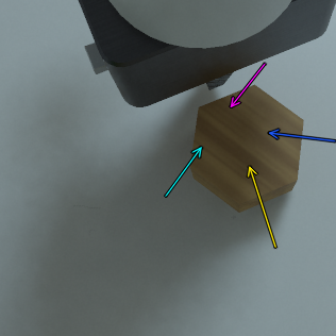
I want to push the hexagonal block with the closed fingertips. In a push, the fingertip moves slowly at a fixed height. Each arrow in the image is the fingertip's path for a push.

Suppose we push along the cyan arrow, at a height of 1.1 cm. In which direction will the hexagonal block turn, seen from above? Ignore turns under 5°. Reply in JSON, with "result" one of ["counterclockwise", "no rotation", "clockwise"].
{"result": "clockwise"}
